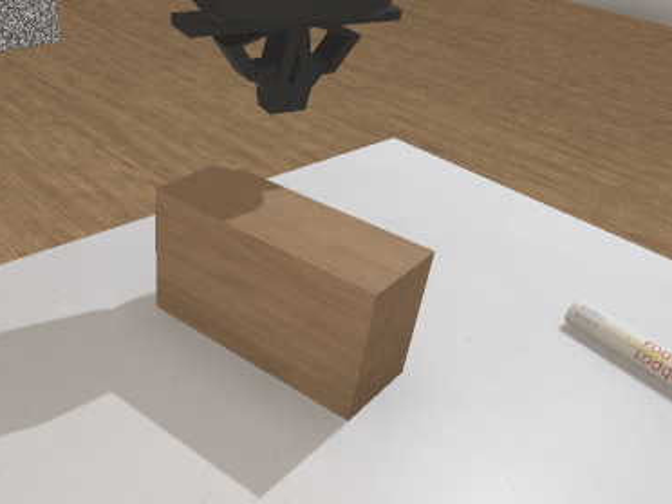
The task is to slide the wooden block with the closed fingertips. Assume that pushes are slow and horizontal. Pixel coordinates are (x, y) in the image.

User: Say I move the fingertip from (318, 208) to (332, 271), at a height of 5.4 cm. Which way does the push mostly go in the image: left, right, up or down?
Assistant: down

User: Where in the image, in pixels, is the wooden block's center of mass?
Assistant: (280, 281)

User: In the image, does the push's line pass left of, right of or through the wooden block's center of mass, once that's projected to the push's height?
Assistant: Right of it

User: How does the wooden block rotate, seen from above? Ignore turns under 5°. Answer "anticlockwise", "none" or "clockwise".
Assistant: clockwise
